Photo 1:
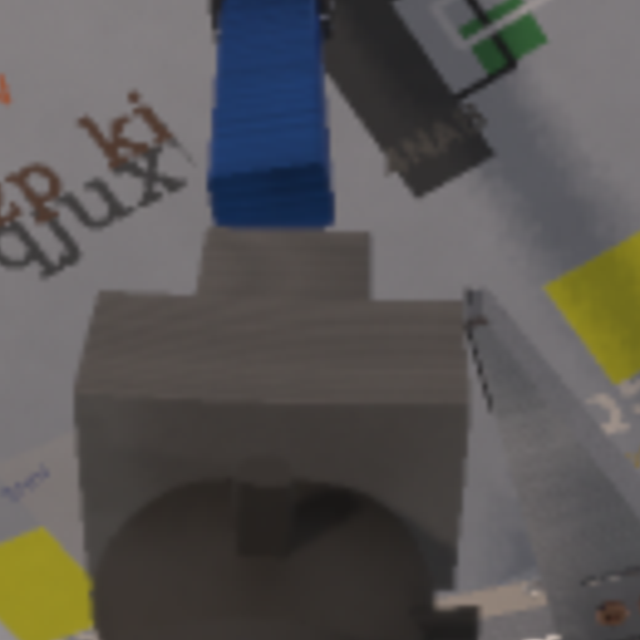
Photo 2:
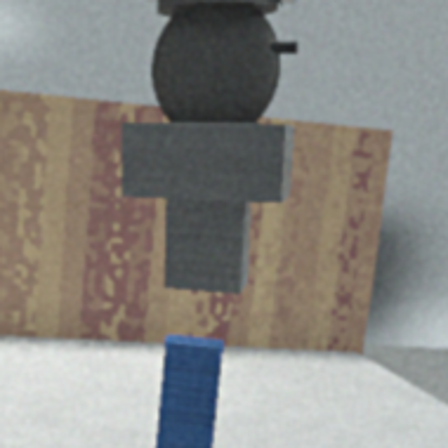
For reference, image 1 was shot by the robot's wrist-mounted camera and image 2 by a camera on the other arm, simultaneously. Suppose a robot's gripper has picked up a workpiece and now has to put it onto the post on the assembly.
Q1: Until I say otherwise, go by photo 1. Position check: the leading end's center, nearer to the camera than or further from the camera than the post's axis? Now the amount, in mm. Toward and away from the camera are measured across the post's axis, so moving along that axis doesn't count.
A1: 1.8 mm further

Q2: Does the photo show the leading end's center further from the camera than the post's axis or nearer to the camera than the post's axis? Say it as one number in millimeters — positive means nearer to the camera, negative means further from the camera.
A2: -1.8

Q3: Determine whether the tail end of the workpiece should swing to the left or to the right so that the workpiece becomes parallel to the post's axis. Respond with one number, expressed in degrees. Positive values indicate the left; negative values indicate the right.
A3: -3

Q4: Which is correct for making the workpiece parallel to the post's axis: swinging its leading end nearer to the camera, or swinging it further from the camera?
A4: further

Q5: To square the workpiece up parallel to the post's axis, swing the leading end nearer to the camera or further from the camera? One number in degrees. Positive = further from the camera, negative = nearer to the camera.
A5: 4

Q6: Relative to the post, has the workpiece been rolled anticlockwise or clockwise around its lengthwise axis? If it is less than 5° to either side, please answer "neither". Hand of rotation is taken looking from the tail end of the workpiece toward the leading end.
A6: clockwise

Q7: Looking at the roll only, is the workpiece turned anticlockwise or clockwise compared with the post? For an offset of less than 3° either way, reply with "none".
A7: clockwise

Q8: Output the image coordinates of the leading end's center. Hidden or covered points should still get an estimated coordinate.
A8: (287, 274)

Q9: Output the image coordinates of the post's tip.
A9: (271, 202)

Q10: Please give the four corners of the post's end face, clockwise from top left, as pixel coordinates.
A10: (204, 176), (326, 161), (337, 226), (217, 241)

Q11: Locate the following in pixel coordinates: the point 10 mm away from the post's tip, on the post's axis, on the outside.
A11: (271, 241)

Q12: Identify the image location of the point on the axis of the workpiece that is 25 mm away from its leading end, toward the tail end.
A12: (277, 408)

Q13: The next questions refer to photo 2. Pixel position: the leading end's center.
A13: (206, 285)

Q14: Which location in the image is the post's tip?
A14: (194, 341)

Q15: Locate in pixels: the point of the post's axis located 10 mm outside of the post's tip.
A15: (198, 303)

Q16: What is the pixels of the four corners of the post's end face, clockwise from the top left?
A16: (167, 333), (224, 340), (223, 349), (164, 342)

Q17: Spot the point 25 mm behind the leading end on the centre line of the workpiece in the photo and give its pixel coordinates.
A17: (210, 186)

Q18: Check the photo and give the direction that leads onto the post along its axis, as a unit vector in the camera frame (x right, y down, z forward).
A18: [-0.08, 0.99, 0.14]

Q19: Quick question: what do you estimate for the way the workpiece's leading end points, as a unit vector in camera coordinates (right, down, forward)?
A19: [-0.01, 0.98, 0.20]

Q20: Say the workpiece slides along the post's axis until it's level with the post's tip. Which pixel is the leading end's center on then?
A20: (200, 343)

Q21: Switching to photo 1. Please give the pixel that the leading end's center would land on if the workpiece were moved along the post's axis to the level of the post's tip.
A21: (286, 213)

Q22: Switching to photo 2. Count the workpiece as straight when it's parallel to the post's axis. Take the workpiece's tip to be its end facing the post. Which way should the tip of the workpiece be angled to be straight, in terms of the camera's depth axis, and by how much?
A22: Toward the camera, 4°
